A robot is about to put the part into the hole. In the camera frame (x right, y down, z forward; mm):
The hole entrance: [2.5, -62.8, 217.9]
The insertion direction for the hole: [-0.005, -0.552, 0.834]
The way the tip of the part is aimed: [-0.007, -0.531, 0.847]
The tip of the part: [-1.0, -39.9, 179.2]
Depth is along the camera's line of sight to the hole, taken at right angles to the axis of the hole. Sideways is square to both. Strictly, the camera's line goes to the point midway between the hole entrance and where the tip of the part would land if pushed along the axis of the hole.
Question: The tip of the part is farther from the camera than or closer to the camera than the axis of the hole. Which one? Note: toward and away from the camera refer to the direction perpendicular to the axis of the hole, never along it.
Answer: closer
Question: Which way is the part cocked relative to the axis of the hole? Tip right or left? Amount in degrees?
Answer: 0 degrees
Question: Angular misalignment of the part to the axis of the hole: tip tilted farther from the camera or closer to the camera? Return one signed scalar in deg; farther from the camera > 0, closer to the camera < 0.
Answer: 1
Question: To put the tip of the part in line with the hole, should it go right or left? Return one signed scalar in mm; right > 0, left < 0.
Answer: 3.7
